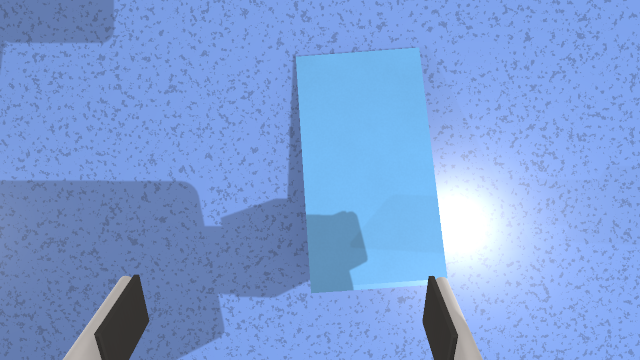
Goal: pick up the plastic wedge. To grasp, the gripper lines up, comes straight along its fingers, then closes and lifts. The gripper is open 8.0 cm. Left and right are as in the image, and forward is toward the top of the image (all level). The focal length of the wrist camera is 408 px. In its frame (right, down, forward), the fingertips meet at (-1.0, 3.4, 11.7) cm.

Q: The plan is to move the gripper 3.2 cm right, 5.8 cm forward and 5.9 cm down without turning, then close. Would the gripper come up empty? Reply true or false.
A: false

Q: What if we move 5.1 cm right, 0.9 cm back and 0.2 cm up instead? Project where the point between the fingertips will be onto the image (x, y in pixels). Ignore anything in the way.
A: (464, 331)

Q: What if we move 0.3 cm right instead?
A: (294, 296)

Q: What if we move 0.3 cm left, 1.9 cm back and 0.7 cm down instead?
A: (278, 351)

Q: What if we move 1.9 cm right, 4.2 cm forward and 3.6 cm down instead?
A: (345, 150)

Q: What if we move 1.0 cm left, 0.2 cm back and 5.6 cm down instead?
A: (273, 254)

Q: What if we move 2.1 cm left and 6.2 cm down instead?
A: (249, 246)

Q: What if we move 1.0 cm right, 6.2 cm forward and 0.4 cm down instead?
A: (319, 80)
